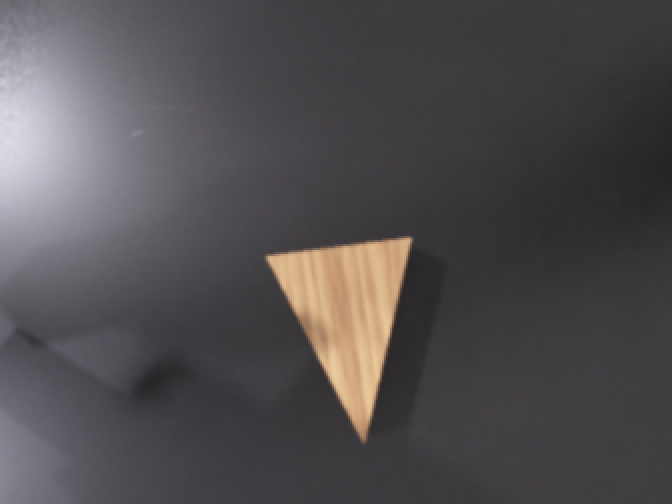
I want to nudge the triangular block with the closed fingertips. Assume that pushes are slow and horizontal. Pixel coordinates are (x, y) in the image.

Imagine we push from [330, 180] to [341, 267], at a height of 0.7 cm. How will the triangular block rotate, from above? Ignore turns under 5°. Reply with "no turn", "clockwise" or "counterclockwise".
no turn
